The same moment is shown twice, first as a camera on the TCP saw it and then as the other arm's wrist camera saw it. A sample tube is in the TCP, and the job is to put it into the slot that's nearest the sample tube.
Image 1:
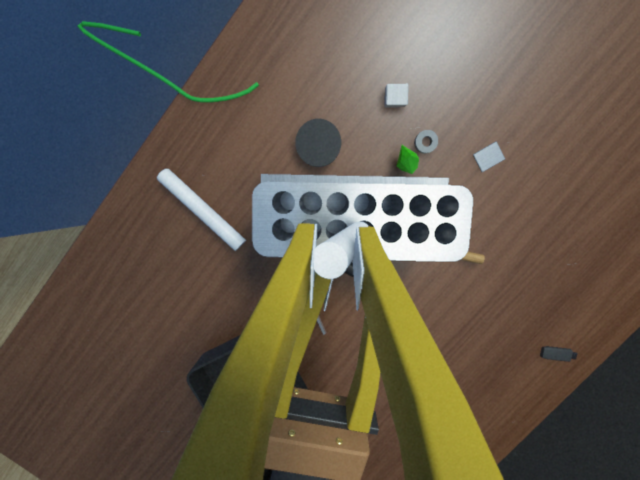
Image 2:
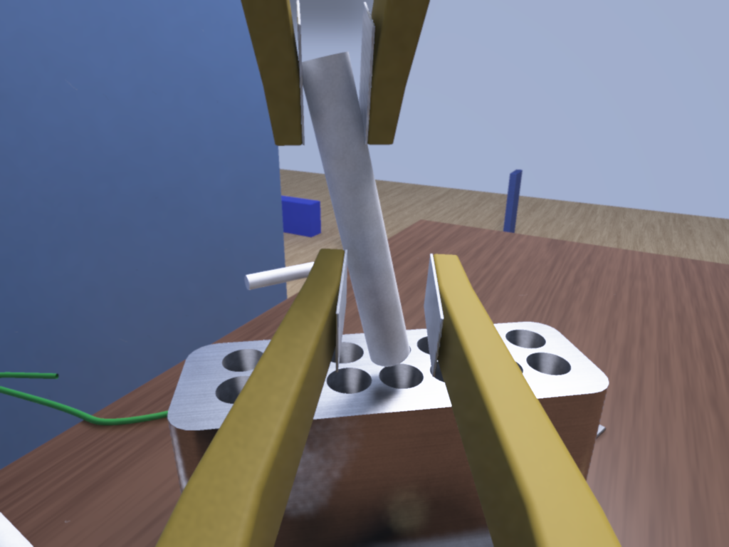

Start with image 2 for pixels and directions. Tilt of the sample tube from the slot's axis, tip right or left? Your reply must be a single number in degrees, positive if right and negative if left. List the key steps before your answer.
Tip at (390, 355)
50 mm back along its center line: (363, 236)
If it were straight, that would be at (394, 231)
The difference has a component of 30.5 px left
At about 2.87 px/mm, that's 30.5 / 2.87 = 10.6 mm
Its tail end leans asin(10.6 / 50) = 12° that way, so its tip points right
Answer: 12

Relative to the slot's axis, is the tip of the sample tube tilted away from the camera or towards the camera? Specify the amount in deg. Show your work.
If it were straight, the sample tube would be seen about 59° from end-on
It's seen about 57° from end-on
Its tail end leans 59 - 57 = 2° towards the camera, so its tip points away from the camera
Answer: Away, 2°

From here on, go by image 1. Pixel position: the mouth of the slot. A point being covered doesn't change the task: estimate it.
(364, 231)

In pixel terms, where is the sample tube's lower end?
(359, 232)

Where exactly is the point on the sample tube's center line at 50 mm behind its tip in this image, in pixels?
(349, 241)

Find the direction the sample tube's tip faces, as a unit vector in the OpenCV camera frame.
[0.23, -0.13, 0.96]

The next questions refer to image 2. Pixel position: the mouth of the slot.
(401, 375)

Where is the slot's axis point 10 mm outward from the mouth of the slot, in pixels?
(402, 353)

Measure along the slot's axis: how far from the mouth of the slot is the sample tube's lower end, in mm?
9.2 mm

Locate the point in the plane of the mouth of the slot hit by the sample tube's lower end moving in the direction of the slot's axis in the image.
(389, 375)

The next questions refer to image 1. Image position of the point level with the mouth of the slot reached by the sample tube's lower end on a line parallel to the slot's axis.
(358, 230)

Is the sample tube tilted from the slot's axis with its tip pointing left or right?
Right

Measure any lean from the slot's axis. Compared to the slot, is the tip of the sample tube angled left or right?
Right.
